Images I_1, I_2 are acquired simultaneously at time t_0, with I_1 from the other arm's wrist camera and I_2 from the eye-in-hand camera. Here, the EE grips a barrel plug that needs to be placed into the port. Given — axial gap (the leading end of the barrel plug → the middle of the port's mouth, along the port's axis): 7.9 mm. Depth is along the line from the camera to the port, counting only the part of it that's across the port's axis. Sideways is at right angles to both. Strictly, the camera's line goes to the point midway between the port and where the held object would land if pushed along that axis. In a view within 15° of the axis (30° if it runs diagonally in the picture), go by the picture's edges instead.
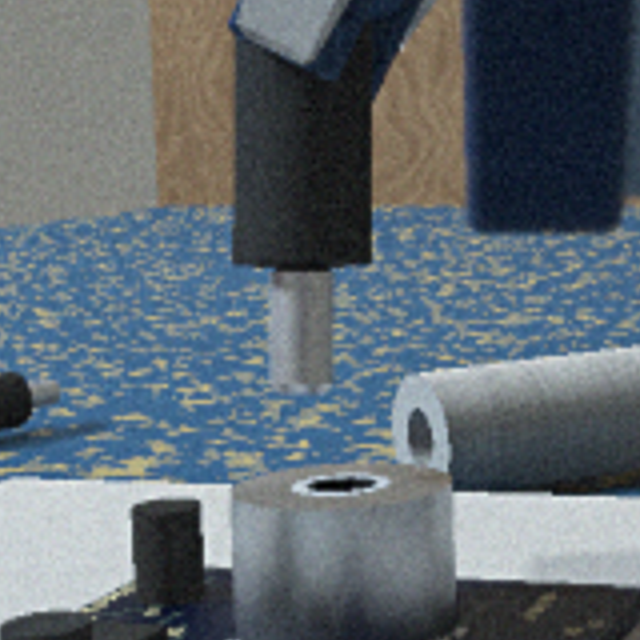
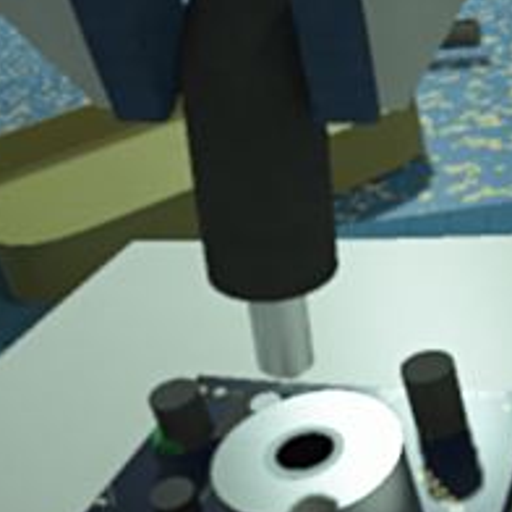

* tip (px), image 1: (302, 393)
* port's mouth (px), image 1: (341, 485)
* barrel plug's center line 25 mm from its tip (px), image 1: (303, 102)
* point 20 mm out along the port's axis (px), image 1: (331, 250)
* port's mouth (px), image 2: (304, 451)
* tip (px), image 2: (286, 367)
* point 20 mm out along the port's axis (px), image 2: (244, 273)
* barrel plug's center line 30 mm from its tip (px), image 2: (250, 59)
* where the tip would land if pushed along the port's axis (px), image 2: (309, 431)
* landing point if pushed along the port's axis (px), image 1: (306, 486)
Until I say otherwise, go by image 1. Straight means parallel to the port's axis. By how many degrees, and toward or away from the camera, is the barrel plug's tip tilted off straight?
8.8 degrees, toward the camera.
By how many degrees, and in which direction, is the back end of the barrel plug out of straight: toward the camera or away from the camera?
8.8°, away from the camera
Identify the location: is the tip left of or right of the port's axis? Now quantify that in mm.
left, 3 mm
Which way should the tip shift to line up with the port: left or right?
right
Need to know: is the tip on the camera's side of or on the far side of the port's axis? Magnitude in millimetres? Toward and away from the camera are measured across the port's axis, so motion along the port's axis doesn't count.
0 mm
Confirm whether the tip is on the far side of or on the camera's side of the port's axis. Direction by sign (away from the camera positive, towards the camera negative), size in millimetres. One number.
0
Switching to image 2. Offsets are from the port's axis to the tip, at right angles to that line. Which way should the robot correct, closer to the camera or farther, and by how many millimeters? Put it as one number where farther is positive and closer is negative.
-3 mm
